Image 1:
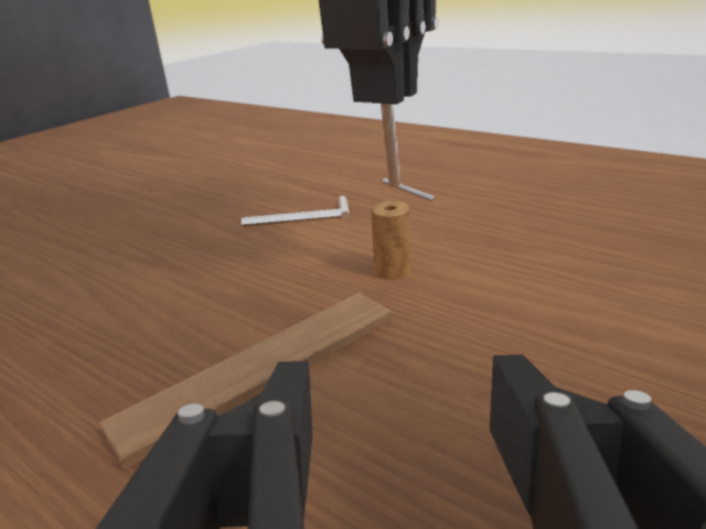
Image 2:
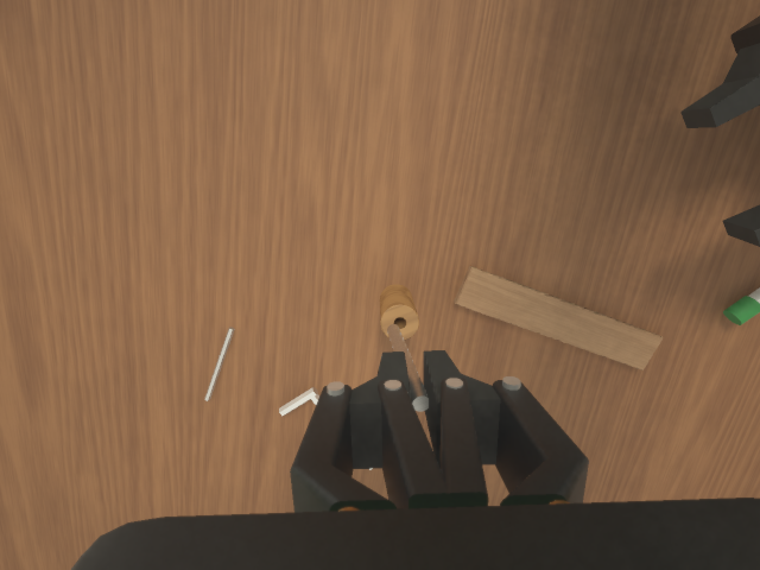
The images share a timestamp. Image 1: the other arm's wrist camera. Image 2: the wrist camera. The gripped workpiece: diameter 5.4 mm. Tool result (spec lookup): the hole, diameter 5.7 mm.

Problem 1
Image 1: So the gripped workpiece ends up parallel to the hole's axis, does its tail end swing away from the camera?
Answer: Yes
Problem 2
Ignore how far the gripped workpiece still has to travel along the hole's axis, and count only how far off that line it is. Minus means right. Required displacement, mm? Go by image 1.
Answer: 2.7 mm
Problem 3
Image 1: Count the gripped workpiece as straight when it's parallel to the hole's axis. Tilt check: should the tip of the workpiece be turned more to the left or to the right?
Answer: left
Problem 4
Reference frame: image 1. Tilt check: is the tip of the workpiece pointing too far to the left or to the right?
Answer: right
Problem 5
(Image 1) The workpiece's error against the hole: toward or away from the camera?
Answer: Away
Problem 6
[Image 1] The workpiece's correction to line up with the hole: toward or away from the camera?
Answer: Toward
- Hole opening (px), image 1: [389, 207]
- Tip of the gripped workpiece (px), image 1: [394, 184]
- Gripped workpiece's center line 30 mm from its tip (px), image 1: [388, 121]
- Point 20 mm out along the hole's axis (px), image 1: [388, 166]
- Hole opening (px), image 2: [400, 323]
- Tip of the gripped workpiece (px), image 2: [393, 329]
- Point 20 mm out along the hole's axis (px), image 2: [403, 341]
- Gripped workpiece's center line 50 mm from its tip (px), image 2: [417, 394]
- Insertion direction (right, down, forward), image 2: [-0.01, -0.28, 0.96]
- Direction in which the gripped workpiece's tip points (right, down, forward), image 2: [-0.12, -0.30, 0.95]
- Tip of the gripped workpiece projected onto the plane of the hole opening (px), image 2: [392, 321]
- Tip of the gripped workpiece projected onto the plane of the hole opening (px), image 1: [395, 205]
